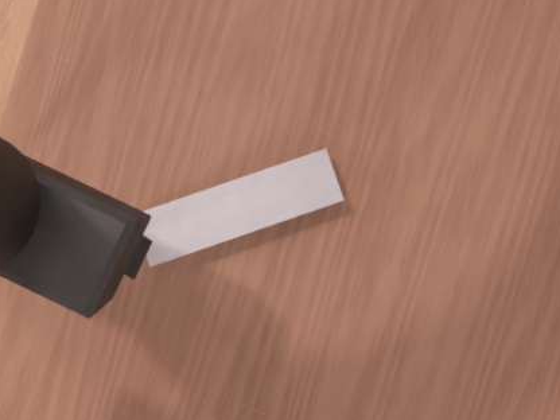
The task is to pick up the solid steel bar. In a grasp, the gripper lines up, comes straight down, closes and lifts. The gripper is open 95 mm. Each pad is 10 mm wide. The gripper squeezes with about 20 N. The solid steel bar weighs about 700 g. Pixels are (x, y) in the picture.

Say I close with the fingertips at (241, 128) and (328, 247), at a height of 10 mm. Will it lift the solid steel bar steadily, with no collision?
No
